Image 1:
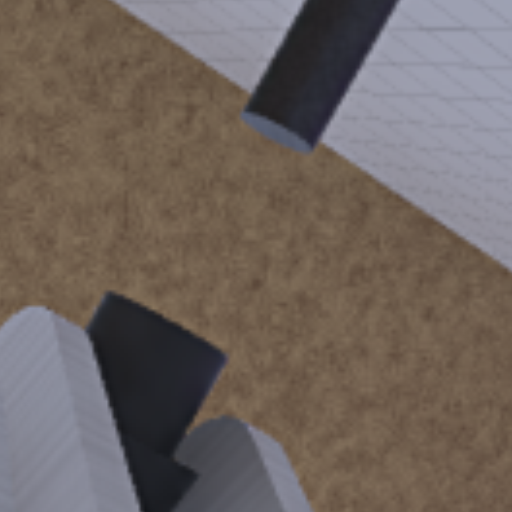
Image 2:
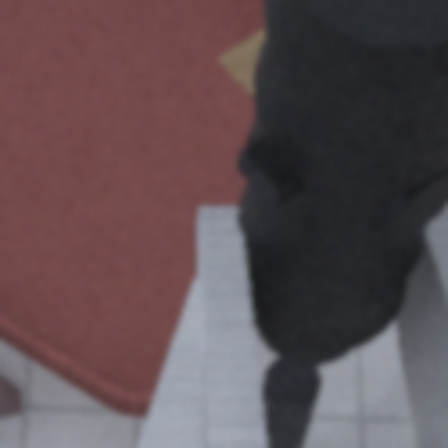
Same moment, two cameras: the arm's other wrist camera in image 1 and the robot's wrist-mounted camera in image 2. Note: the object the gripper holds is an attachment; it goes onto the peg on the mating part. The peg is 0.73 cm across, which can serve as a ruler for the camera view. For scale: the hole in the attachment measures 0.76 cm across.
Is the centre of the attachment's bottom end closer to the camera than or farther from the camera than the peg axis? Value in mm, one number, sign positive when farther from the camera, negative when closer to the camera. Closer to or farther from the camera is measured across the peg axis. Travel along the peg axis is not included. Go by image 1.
0.0
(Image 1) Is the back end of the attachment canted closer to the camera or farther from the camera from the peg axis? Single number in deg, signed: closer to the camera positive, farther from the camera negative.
0
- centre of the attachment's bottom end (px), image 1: [168, 323]
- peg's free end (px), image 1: [276, 133]
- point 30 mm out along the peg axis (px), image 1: [110, 425]
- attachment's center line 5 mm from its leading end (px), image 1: [140, 371]
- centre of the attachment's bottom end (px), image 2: [308, 315]
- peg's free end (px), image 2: [292, 380]
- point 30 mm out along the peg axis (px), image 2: [319, 273]
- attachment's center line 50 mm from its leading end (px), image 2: [373, 51]
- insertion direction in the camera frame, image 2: [0.00, 0.45, 0.90]
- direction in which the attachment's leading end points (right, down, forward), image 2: [0.00, 0.45, 0.90]
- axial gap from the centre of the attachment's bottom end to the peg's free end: 19.4 mm
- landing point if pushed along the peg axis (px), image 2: [292, 380]
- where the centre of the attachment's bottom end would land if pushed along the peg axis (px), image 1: [276, 133]
